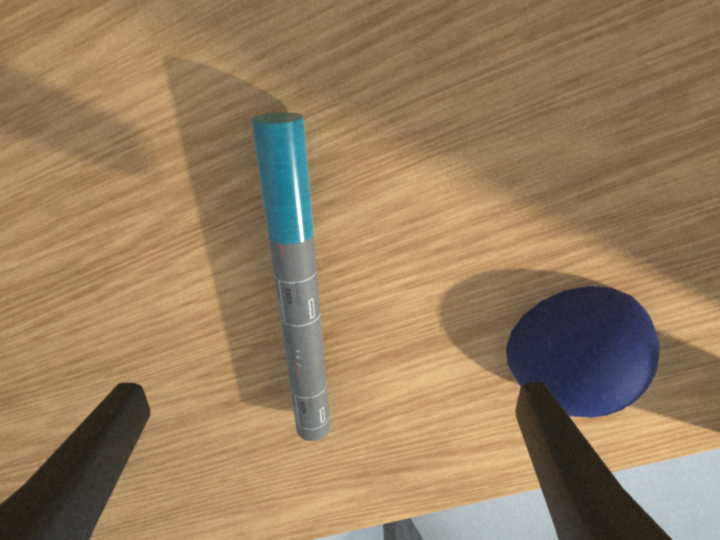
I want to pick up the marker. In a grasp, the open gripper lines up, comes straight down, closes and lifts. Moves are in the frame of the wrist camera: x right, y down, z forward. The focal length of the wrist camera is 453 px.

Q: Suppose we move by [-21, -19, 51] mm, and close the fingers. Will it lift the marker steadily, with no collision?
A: Yes.

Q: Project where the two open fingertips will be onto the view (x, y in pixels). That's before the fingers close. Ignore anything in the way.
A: [154, 316] and [422, 315]

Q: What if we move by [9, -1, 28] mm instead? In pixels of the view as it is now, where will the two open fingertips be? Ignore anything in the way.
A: [208, 374] and [514, 374]

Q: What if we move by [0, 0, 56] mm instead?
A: [210, 360] and [470, 360]

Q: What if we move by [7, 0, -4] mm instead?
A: [164, 402] and [546, 402]
